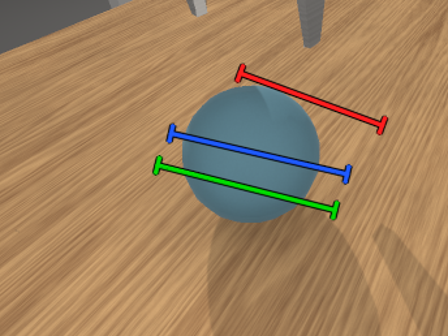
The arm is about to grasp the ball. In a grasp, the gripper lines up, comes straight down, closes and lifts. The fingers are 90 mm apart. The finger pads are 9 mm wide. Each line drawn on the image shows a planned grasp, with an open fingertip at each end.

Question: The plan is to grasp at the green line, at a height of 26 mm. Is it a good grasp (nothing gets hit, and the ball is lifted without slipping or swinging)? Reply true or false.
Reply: true
